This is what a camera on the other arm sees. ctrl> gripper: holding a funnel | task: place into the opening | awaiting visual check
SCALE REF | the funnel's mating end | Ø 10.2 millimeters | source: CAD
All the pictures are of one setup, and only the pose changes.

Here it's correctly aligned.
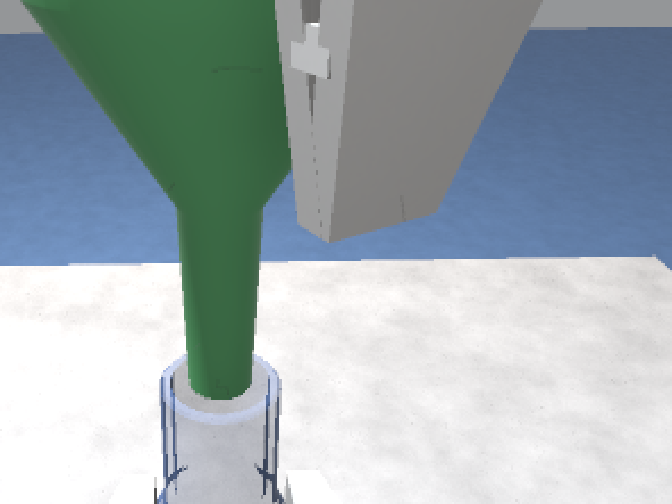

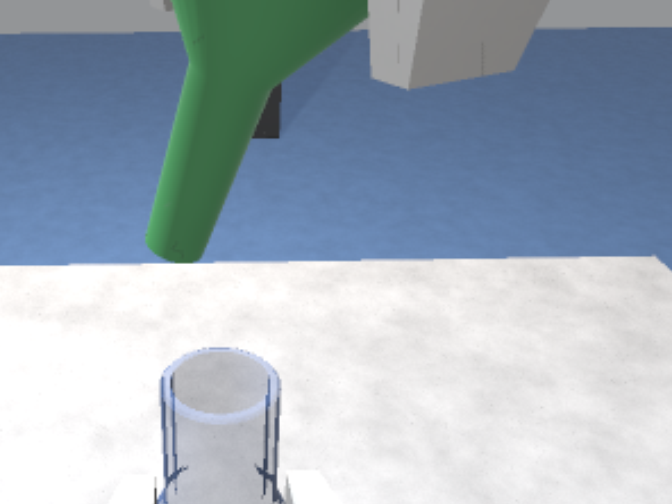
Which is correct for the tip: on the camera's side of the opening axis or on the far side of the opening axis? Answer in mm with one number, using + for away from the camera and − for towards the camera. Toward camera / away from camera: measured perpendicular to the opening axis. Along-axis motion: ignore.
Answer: +10

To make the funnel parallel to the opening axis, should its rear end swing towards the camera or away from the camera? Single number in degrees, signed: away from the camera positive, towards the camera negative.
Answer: +7

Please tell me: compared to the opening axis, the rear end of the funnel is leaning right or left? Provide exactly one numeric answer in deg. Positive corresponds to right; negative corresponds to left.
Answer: +17

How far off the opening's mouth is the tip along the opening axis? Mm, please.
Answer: 15 mm

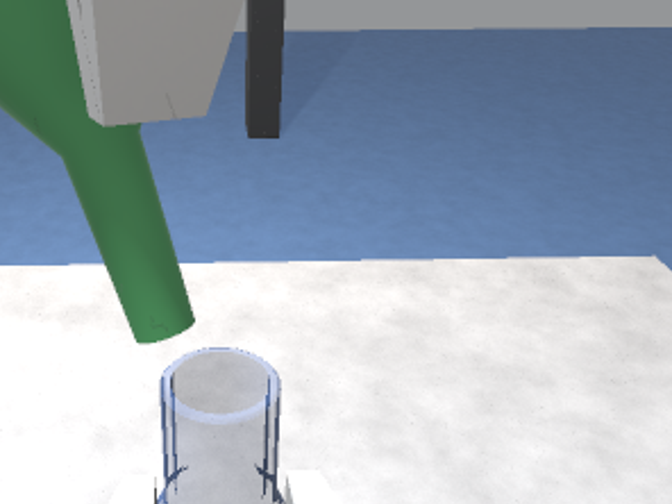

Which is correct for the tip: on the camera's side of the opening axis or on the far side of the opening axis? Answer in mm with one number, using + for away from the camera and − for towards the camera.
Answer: +3

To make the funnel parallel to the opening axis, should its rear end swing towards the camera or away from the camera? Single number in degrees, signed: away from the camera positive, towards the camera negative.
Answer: -16

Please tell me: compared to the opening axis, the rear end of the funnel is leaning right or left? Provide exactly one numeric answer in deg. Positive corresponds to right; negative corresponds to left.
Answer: -17

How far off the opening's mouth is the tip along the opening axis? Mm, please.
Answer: 6 mm

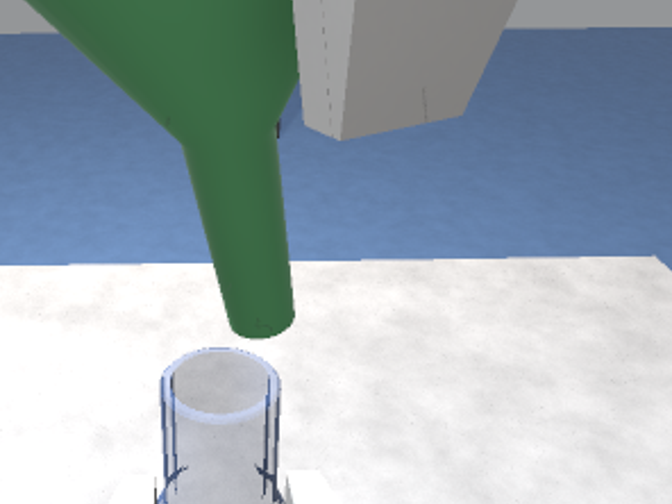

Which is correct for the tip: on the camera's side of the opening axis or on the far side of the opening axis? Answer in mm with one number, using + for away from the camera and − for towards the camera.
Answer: -1

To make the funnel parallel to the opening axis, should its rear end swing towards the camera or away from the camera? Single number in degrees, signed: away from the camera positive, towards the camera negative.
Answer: +6

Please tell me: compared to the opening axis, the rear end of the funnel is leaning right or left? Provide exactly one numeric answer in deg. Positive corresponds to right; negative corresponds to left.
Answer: -10

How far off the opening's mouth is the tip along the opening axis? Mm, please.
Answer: 11 mm

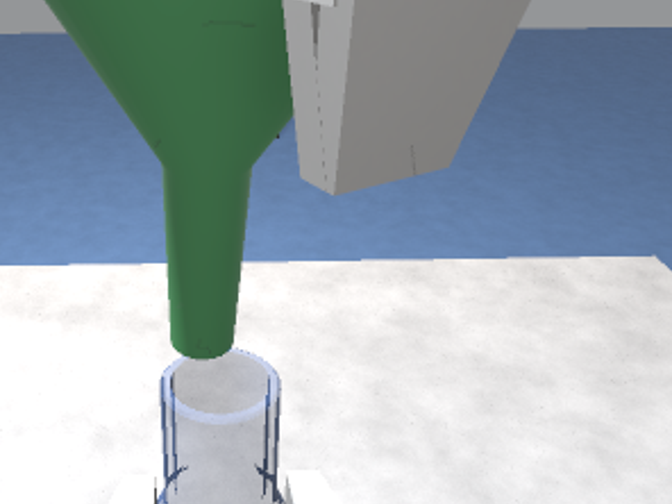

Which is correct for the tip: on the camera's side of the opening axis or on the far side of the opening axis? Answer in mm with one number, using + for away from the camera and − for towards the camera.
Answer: +1

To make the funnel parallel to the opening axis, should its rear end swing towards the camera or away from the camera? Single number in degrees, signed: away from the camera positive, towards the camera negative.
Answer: +4

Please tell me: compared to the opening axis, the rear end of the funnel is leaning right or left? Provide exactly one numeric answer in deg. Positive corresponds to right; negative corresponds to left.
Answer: +2

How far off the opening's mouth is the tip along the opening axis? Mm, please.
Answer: 6 mm

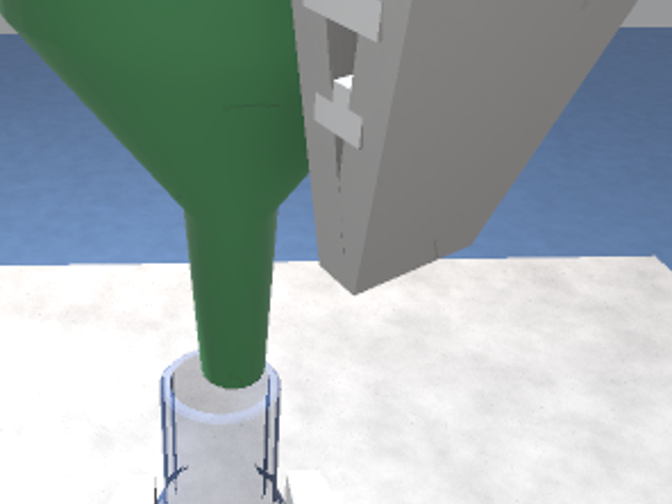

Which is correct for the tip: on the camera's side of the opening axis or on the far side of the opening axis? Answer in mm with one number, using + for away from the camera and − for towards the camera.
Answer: -1

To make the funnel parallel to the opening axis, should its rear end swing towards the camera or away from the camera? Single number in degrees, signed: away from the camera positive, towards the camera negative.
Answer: +10

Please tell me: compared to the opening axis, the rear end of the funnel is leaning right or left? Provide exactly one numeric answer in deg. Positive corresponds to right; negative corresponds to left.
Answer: -1

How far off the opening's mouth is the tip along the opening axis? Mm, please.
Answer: 4 mm

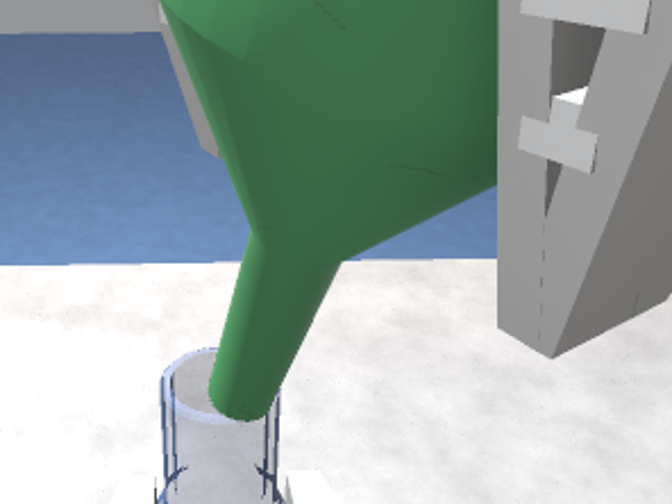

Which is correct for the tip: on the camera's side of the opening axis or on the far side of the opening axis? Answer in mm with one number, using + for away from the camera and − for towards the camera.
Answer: -4

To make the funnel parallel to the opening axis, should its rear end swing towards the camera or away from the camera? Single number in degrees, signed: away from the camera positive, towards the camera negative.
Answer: +10

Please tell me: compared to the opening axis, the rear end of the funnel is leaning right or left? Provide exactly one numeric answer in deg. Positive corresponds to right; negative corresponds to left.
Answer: +14

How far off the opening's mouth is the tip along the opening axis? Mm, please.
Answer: 1 mm

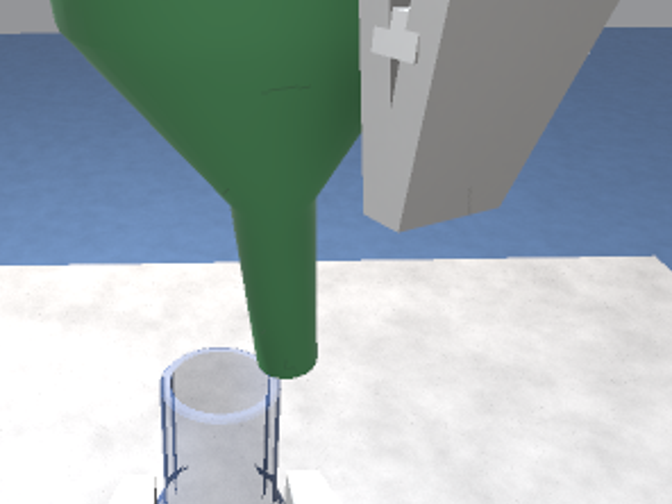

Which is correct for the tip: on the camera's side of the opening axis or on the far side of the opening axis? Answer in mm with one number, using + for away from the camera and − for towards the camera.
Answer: +4

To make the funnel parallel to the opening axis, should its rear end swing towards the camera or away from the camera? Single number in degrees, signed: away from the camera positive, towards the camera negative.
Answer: +6

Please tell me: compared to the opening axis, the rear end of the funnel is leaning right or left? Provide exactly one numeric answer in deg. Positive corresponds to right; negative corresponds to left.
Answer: -6

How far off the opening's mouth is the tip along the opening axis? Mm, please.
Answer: 1 mm
